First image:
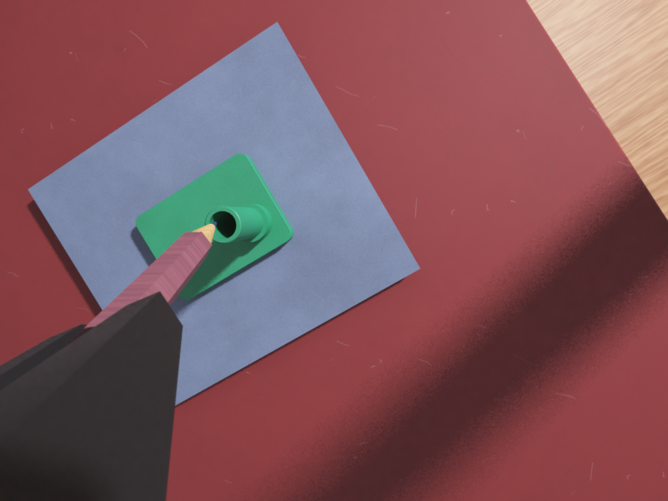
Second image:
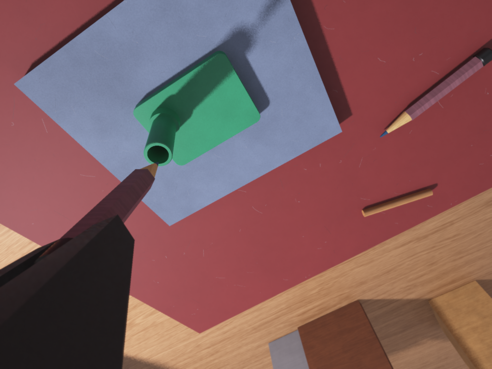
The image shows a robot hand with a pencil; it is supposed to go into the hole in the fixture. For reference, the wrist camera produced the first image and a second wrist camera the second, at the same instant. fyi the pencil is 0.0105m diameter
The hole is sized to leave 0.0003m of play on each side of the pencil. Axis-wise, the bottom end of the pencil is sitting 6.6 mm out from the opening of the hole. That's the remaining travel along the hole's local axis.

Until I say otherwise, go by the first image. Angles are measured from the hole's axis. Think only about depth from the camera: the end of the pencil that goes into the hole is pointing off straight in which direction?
Away from the camera
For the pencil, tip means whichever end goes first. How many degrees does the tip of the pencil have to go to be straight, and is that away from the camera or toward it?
5°, toward the camera
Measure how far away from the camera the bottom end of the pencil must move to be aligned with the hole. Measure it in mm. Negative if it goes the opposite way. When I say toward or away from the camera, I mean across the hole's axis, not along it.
0
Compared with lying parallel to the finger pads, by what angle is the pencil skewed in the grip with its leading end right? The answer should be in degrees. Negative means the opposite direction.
0
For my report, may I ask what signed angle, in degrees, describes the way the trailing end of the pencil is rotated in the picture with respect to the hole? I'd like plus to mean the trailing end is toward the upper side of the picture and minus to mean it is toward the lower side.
-16°
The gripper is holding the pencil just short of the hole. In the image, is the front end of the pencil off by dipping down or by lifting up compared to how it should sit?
up
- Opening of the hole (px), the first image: (222, 225)
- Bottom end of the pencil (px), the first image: (215, 223)
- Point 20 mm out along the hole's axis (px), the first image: (201, 226)
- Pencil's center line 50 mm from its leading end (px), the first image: (166, 278)
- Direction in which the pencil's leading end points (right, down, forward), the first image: [-0.03, -0.35, 0.94]
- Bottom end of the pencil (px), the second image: (157, 162)
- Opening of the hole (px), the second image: (158, 154)
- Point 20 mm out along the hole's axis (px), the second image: (153, 175)
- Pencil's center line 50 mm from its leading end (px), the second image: (121, 202)
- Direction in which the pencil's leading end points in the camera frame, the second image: [-0.03, -0.35, 0.94]
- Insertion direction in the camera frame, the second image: [-0.14, -0.58, 0.80]
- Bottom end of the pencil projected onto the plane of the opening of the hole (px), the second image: (159, 156)
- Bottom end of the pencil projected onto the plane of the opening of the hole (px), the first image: (221, 222)
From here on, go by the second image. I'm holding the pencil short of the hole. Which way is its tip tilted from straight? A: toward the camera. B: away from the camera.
B
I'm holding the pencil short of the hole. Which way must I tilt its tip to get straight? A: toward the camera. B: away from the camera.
A
